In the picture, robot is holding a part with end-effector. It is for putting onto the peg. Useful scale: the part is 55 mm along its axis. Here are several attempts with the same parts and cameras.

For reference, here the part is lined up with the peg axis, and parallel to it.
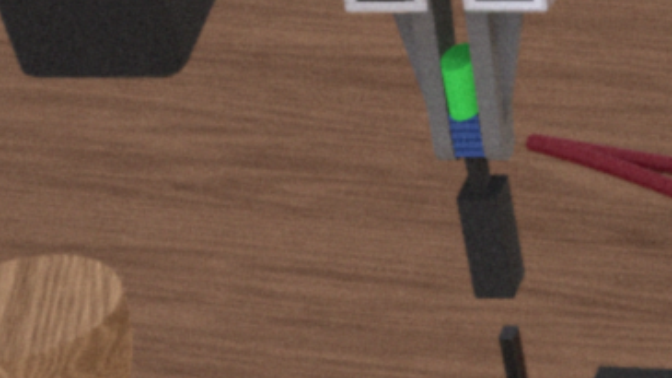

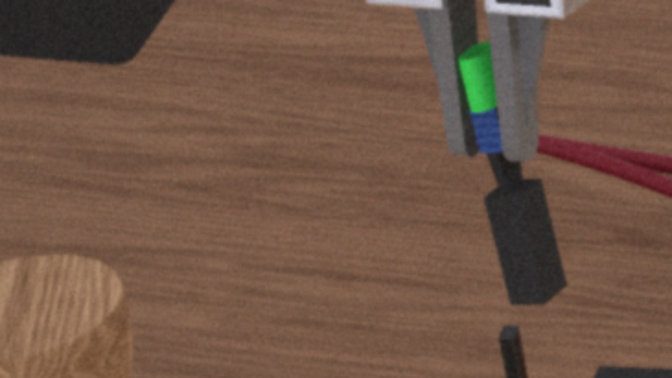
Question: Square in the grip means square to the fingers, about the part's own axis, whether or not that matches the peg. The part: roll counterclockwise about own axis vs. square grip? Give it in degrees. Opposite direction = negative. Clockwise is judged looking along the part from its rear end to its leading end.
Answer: -5
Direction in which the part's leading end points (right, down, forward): [0.18, 0.89, 0.43]

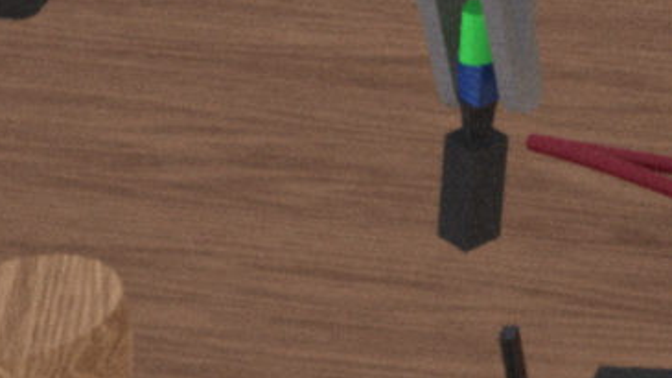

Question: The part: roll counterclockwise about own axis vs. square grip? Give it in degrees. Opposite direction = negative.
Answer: -13
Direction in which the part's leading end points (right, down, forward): [-0.15, 0.79, 0.59]

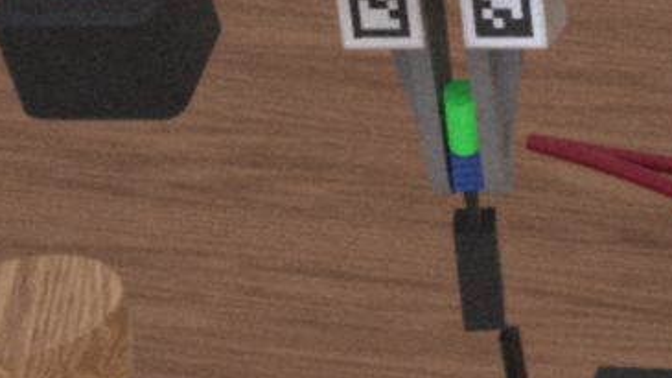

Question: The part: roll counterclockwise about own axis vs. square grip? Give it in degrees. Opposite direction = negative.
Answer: 14
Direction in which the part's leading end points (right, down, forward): [0.01, 0.80, 0.60]

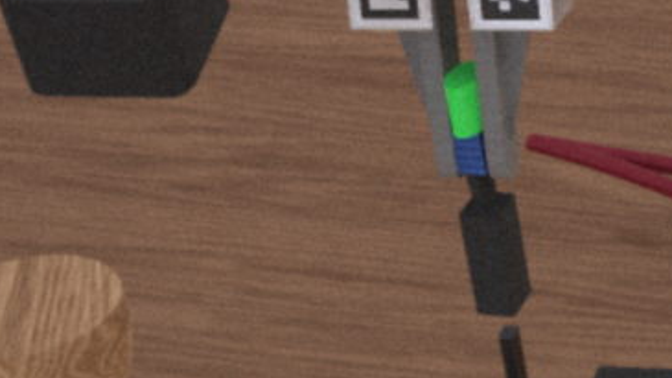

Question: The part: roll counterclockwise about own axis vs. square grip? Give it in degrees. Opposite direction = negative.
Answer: -8
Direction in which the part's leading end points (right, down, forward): [0.08, 0.81, 0.59]

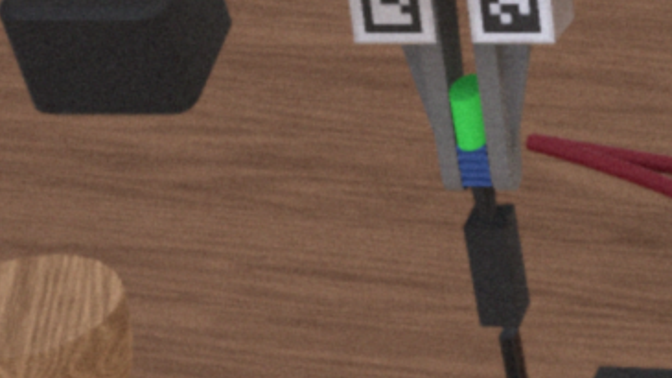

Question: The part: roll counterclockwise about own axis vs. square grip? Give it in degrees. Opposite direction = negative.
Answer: 0
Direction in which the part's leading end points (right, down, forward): [0.07, 0.81, 0.58]
